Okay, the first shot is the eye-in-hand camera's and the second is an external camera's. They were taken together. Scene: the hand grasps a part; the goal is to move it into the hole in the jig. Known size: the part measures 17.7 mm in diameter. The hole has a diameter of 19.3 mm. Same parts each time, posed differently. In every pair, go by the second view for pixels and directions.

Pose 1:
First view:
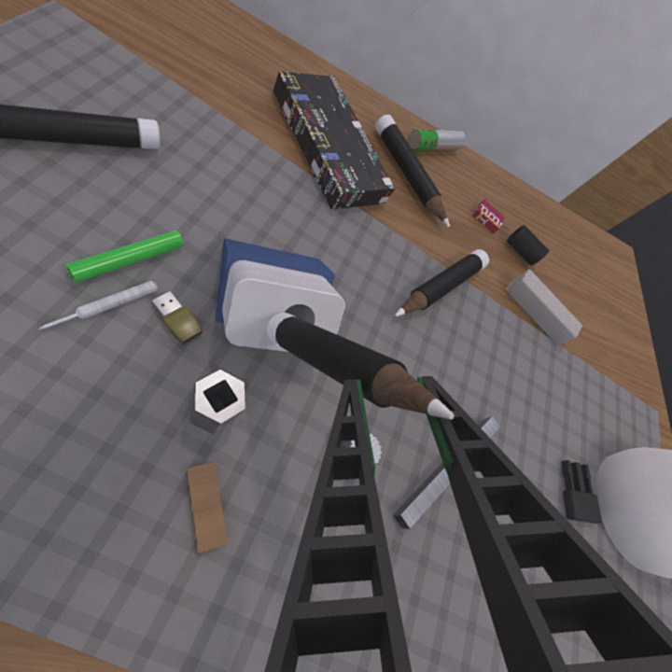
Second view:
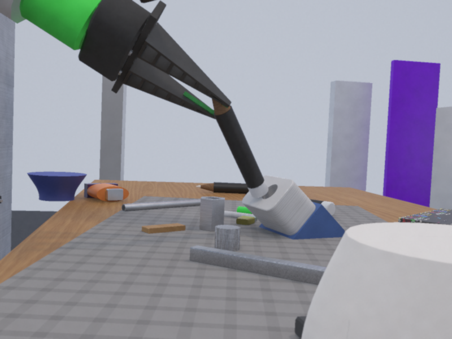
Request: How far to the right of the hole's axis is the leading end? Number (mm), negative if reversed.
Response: -7.4
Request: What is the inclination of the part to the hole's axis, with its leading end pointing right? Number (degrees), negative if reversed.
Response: -16
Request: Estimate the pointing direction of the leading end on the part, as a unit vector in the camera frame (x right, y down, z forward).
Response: [0.39, 0.80, 0.45]

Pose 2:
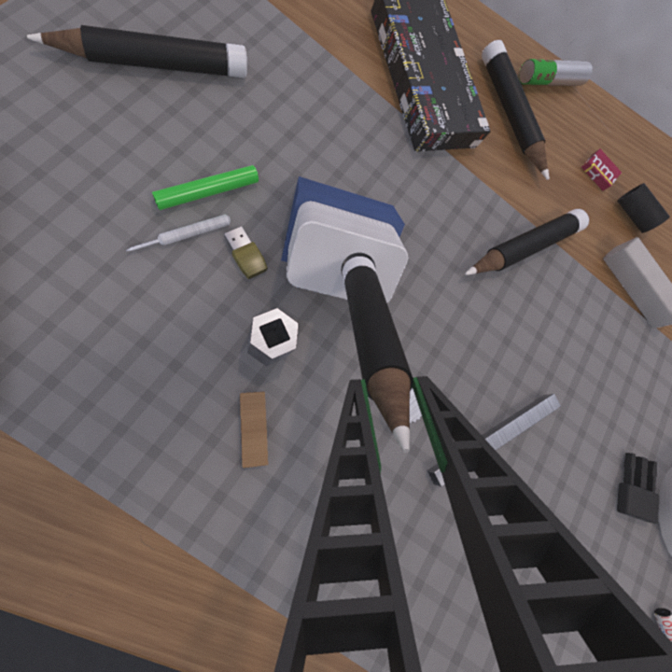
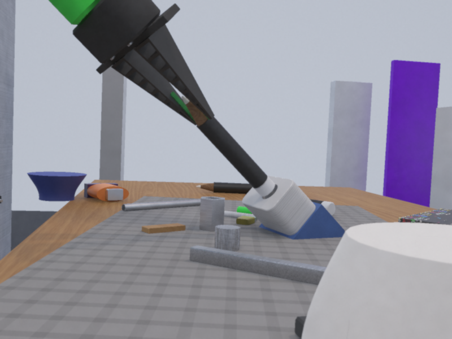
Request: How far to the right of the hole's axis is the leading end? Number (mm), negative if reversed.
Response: -0.2
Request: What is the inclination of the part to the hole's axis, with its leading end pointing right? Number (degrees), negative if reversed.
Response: 0
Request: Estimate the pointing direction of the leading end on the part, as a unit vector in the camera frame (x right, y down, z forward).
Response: [0.64, 0.68, 0.35]

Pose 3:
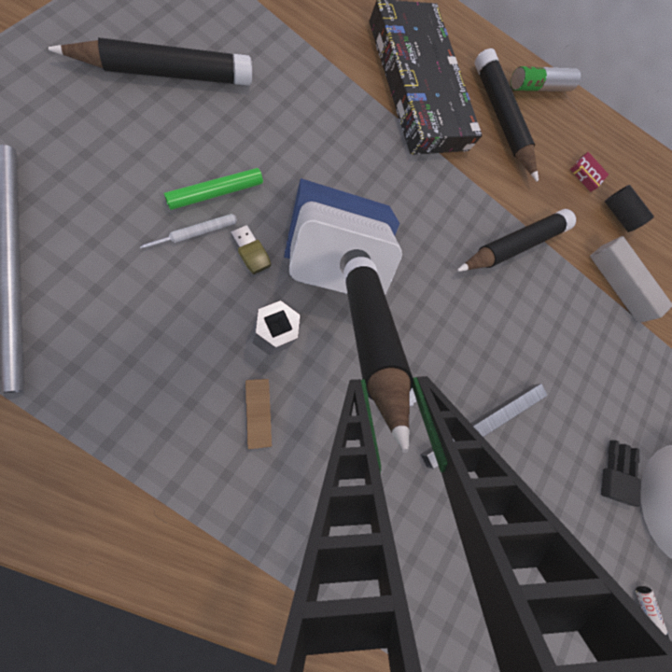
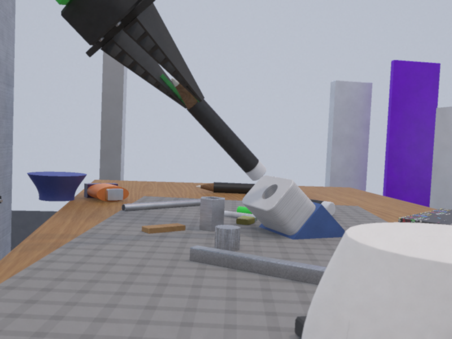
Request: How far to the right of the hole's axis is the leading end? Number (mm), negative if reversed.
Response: +3.8
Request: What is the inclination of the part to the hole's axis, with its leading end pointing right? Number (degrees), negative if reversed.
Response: 0
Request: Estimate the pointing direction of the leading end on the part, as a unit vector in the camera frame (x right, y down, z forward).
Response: [0.65, 0.68, 0.34]
